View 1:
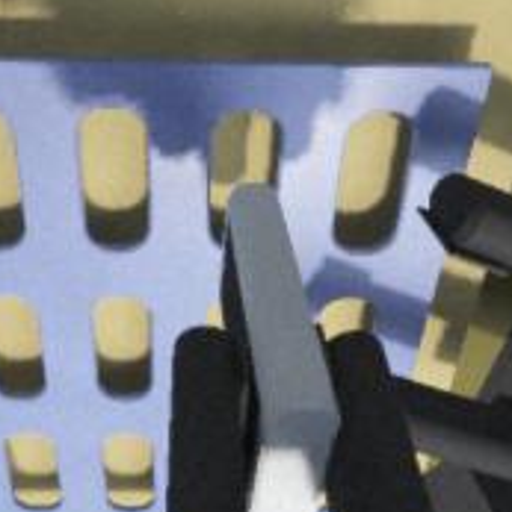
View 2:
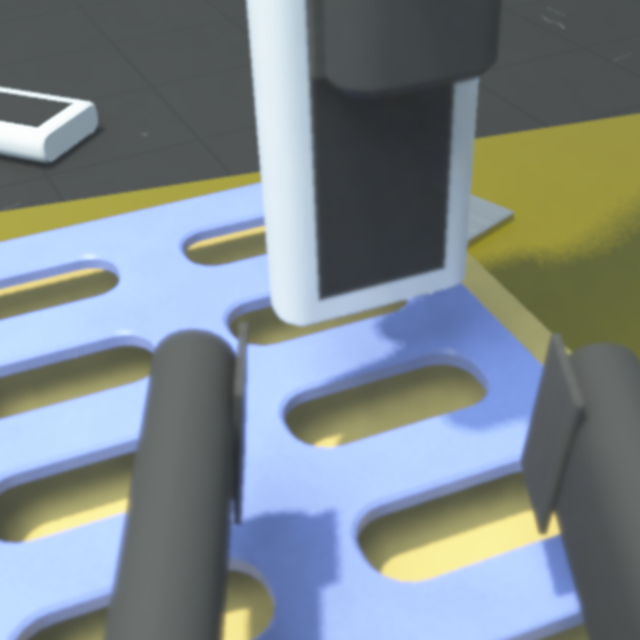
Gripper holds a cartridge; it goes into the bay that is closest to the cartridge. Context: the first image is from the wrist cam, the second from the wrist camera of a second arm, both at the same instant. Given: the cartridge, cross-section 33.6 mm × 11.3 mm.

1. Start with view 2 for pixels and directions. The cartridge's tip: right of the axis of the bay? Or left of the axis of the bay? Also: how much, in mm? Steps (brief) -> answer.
Leading end at (369, 290), bay at (386, 395)
Gap along the axis ≈ 23.6 mm
Pushed straight in, it lands at (369, 397)
Its miss has a component of 16.9 px left
Scale that way ≈ 5.47 px/mm
Offset = 16.9 / 5.47 = 3.1 mm
Final answer: 3.1 mm left
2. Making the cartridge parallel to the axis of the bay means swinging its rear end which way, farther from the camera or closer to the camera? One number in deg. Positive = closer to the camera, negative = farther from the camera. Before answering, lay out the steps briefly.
Leading end at (369, 290)
30 mm back along its center line: (368, 130)
If it were straight, that would be at (368, 126)
The difference has a component of 4.0 px closer to the camera
At about 2.86 px/mm, that's 4.0 / 2.86 = 1.4 mm
Its rear end leans asin(1.4 / 30) = 3° that way, so its leading end points farther from the camera
Final answer: -3
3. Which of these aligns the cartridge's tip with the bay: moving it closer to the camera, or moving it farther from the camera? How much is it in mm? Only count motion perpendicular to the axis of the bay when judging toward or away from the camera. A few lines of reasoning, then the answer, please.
View 2: leading end at (369, 290), bay at (386, 395)
View 1: leading end at (246, 246), bay at (244, 186)
Let g be the gap along the axis, d the offset away from view 2's camera, and s the offset to the right in view 2
s ≈ -3.1 mm
In view 2 it looks 17.7 mm out along the axis: 0.77 g + 0.64 d + 0.01 s = 17.7
In view 1 it looks 13.5 mm out along the axis: 0.46 g - 0.52 d - 0.72 s = 13.5
Solving: g = 23.6 mm, d = -0.7 mm
Final answer: 0.7 mm farther
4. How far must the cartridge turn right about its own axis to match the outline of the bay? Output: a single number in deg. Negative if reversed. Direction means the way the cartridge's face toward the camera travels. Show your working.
Across its leading end, its midline runs from (280, 313) to (454, 268)
Matched to the bay, that would run from (281, 315) to (452, 266)
So it's rolled about 2° left
Final answer: 2
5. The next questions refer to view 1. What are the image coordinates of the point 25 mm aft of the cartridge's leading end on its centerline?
(259, 313)
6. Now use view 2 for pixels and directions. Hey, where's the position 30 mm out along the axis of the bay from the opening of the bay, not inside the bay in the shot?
(387, 255)
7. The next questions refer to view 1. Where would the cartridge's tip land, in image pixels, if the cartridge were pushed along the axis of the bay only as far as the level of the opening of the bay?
(240, 197)
